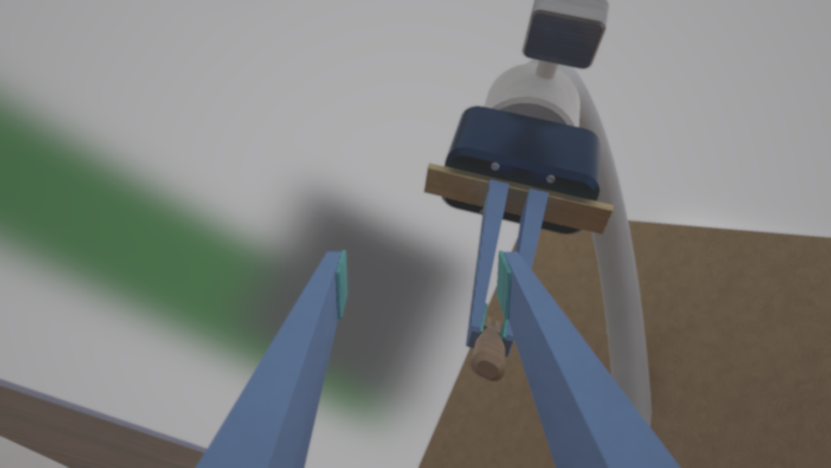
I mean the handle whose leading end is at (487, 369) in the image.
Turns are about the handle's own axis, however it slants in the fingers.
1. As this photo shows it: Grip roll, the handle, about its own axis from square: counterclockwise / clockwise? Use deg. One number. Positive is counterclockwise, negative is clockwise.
-11
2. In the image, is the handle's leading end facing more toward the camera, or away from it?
Toward
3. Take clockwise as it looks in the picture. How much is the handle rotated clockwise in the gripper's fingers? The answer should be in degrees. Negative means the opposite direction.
11
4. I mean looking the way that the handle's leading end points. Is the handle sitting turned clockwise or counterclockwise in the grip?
Counterclockwise
